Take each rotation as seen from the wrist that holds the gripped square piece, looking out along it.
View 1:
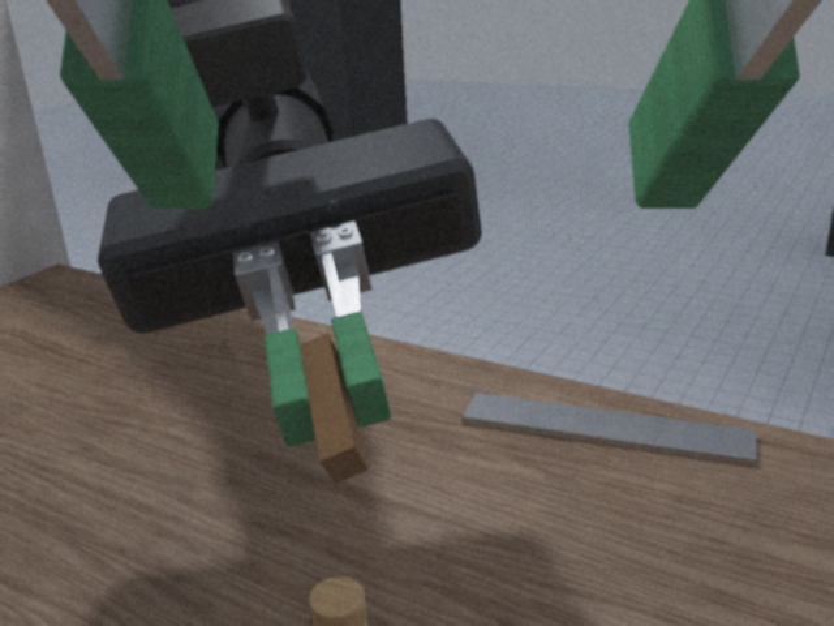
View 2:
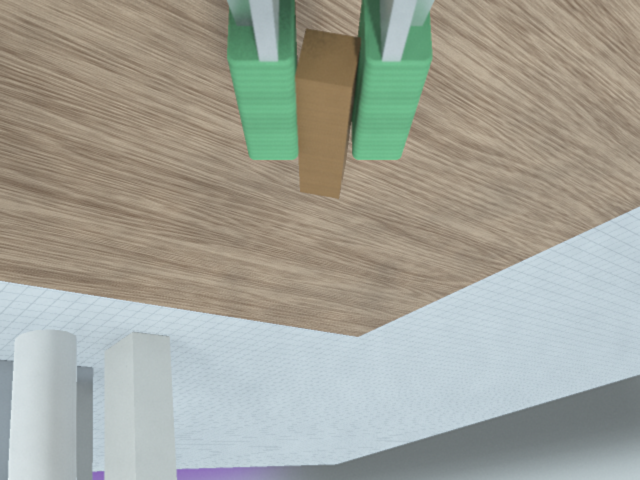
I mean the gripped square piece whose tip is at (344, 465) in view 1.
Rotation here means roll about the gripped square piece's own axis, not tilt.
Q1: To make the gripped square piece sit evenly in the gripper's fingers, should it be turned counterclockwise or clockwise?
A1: counterclockwise

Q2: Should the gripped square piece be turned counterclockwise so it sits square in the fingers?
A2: yes
